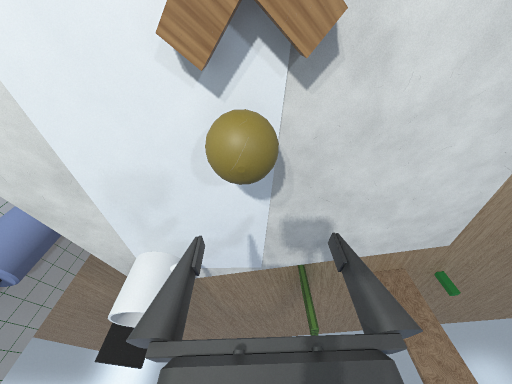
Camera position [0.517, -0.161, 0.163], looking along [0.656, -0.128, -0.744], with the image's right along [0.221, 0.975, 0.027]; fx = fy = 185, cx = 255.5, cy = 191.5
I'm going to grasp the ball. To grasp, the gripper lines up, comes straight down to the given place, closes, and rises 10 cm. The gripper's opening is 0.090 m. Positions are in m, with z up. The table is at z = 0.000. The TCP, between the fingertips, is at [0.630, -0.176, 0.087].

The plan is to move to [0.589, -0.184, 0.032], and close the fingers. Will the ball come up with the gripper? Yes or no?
Yes

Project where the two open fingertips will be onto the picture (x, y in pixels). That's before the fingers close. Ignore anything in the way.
[185, 152] and [298, 151]

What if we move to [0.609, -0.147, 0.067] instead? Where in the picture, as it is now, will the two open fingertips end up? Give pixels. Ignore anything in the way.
[235, 192] and [363, 190]

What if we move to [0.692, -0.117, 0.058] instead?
[288, 240] and [376, 238]

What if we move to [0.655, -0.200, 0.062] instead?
[194, 235] and [292, 233]

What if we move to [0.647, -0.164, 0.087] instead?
[227, 250] and [344, 247]

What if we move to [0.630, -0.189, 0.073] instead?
[191, 227] and [307, 224]

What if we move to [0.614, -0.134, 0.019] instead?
[254, 157] and [353, 156]

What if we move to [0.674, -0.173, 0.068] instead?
[229, 248] and [324, 246]
